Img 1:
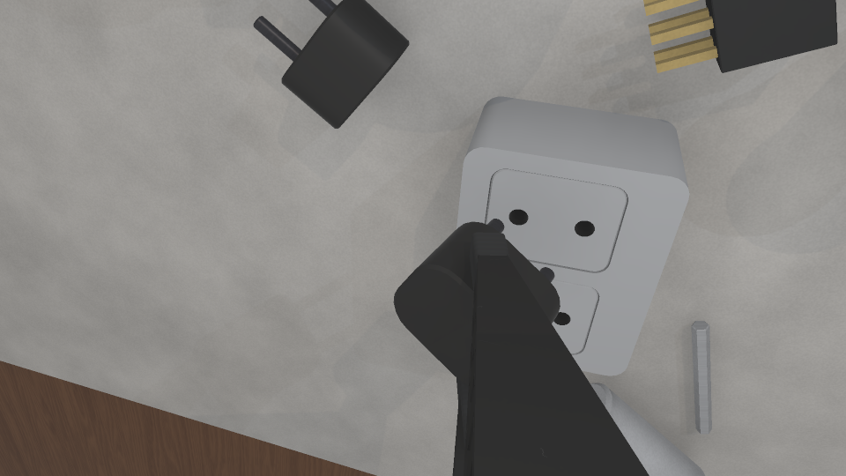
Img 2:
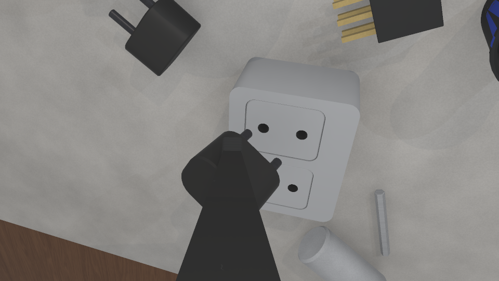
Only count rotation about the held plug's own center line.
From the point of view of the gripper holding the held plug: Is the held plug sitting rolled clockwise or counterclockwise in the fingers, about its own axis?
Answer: Clockwise
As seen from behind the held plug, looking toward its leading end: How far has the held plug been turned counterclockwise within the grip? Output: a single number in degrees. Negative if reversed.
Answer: -29
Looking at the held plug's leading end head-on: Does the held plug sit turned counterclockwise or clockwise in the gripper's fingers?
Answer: Counterclockwise
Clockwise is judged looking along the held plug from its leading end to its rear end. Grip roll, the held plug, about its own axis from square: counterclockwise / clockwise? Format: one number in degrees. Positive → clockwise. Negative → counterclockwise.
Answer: -29
